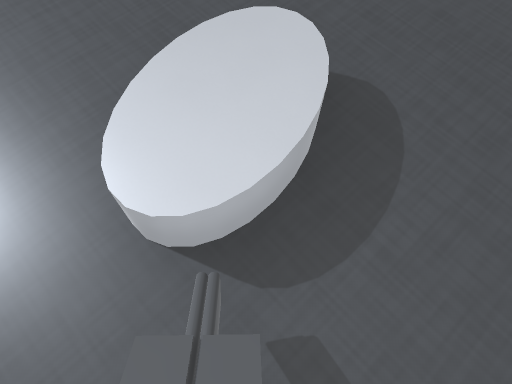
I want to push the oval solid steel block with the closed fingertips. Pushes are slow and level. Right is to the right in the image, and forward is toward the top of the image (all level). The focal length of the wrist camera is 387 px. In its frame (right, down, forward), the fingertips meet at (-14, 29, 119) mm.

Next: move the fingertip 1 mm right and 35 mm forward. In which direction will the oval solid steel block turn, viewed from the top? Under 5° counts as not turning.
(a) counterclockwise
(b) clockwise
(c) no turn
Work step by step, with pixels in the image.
The push goes from (209, 288) to (218, 188).
In the image, it goes mostly up.
The center of mass is at (225, 119). Projected to the push's height, it's at (224, 107).
The push's line passes through the center of mass.
Pushing up, through the center of mass, slides it with almost no turn.
Answer: c

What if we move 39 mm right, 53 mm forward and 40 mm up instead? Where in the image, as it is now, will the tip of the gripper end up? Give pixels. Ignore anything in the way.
(348, 65)

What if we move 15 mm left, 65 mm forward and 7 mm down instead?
(181, 127)

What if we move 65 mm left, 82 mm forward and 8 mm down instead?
(65, 95)

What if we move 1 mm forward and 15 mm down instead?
(213, 297)

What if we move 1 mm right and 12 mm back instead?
(210, 329)
